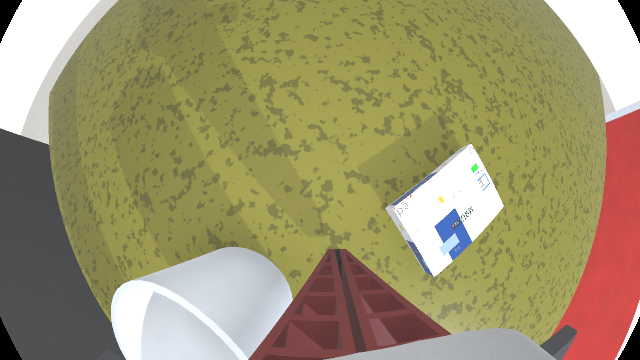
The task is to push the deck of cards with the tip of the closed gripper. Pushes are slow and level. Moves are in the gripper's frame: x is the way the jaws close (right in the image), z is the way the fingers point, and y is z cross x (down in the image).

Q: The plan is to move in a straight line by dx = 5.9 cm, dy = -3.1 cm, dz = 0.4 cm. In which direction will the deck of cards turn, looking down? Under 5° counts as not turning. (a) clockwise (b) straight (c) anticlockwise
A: a

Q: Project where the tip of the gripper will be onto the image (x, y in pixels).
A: [421, 209]

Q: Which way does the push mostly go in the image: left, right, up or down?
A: right

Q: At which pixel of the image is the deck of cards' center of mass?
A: [451, 207]

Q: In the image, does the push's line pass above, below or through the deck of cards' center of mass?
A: Above it

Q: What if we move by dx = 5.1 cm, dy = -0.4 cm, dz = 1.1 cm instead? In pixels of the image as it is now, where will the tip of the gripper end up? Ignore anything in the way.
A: [404, 244]

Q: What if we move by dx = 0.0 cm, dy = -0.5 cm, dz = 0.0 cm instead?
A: [336, 251]

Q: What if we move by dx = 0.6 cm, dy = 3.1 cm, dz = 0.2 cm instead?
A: [343, 297]

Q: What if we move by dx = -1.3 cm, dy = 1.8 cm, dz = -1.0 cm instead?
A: [316, 289]
